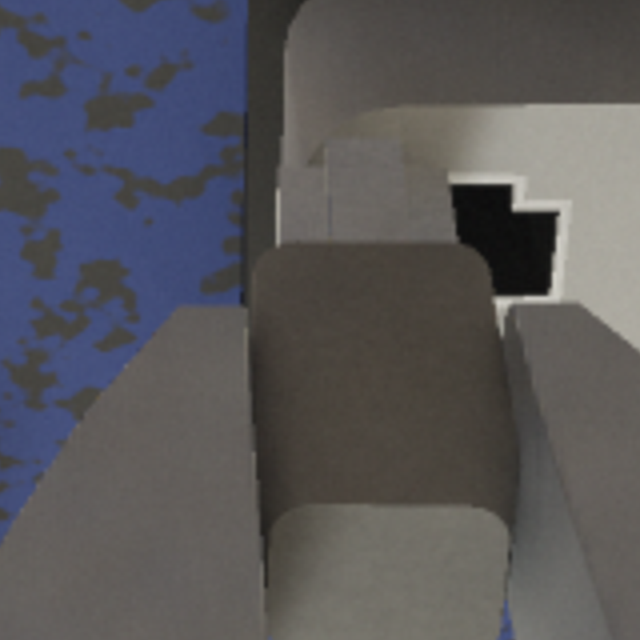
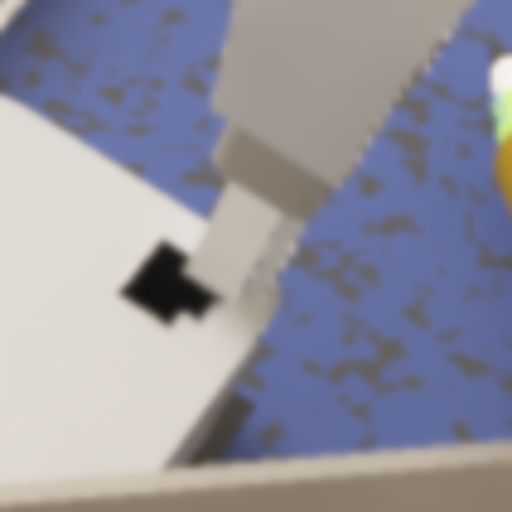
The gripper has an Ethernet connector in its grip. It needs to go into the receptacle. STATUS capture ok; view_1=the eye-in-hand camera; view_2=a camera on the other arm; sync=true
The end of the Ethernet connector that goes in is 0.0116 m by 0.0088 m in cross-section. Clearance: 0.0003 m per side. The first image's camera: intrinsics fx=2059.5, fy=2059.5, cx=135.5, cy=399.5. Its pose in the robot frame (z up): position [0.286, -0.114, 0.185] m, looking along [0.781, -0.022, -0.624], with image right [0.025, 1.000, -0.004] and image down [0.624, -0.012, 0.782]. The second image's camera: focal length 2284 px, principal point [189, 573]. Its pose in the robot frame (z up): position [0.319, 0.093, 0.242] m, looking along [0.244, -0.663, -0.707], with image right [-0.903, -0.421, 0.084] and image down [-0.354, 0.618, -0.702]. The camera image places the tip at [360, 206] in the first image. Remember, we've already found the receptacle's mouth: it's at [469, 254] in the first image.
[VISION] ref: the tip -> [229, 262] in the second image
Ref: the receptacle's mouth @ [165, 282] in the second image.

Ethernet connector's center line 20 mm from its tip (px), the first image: [371, 367]
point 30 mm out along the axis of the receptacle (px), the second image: [264, 83]
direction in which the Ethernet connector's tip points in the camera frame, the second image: [-0.35, 0.60, 0.72]
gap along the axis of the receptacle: 0 mm
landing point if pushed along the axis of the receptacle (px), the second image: [227, 265]
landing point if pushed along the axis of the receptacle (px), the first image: [359, 203]

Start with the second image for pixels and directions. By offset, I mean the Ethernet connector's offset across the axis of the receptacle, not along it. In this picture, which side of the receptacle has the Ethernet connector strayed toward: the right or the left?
It has strayed toward the right.

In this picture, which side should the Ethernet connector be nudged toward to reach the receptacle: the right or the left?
It should be nudged toward the left.

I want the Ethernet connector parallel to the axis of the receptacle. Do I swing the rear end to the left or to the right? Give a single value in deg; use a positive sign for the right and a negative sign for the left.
0

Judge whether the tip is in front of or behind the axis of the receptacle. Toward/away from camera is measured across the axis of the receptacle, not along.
behind

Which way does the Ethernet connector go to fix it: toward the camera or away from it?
Toward the camera, 7 mm.

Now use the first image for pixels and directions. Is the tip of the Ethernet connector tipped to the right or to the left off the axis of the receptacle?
right
